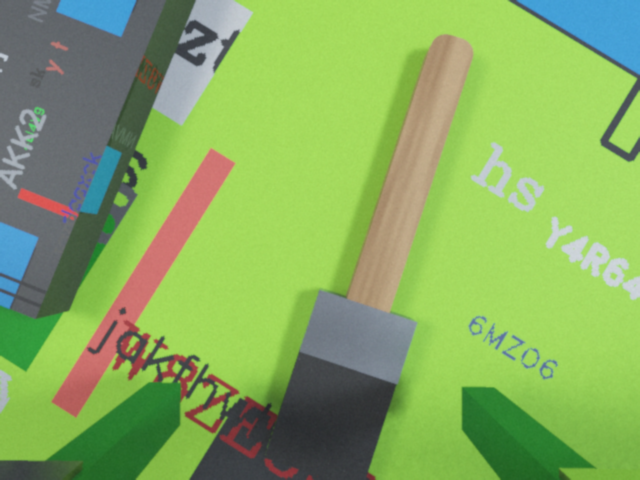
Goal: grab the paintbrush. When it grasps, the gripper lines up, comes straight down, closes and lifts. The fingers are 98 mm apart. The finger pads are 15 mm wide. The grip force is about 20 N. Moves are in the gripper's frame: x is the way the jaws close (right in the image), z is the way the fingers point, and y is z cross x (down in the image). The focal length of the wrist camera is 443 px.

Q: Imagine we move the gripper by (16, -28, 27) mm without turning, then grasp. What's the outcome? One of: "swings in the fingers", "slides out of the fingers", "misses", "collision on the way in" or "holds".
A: holds

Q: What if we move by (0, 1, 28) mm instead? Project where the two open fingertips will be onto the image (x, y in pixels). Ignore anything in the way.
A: (203, 382) and (438, 385)

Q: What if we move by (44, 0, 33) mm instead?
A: (310, 377) and (539, 380)
